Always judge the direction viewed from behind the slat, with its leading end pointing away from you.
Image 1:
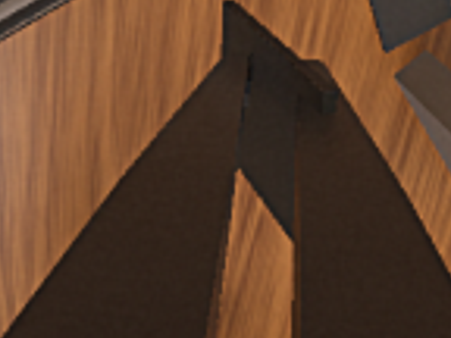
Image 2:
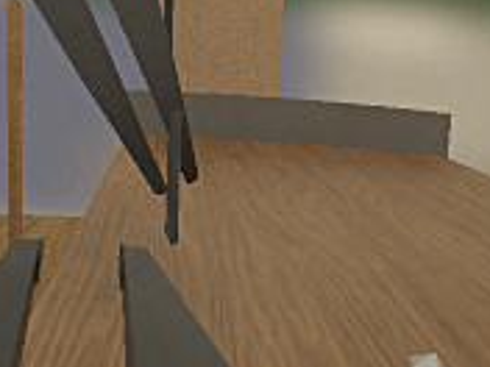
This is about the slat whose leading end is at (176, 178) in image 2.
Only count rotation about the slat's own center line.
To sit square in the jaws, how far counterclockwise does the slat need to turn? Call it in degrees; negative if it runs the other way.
-24
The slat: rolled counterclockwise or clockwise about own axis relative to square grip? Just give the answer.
counterclockwise
